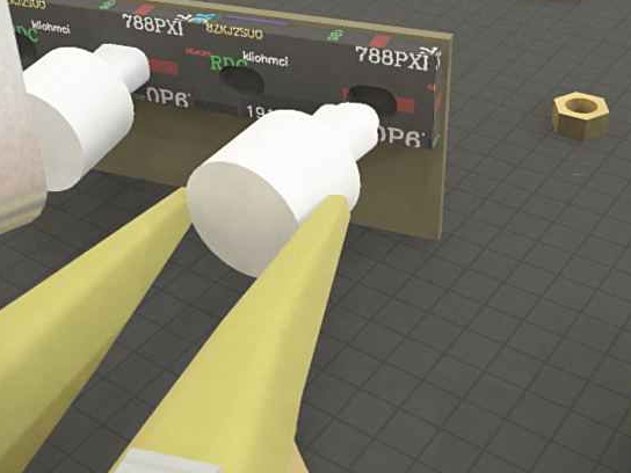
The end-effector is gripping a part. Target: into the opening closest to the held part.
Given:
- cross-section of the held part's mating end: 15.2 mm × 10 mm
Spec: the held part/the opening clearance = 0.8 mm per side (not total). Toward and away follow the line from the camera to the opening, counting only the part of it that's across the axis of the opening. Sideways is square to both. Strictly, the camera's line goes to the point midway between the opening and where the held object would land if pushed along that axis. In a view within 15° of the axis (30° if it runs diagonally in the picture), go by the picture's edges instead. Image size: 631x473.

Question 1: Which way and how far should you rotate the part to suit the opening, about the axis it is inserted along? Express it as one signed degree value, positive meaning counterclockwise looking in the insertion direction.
-10°
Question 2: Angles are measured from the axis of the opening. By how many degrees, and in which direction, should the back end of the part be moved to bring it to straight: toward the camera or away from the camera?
5°, toward the camera
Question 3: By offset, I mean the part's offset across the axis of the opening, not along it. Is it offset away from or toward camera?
Toward
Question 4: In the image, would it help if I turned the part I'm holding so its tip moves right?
No
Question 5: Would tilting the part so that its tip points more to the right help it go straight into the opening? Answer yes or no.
no
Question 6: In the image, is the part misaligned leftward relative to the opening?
Yes
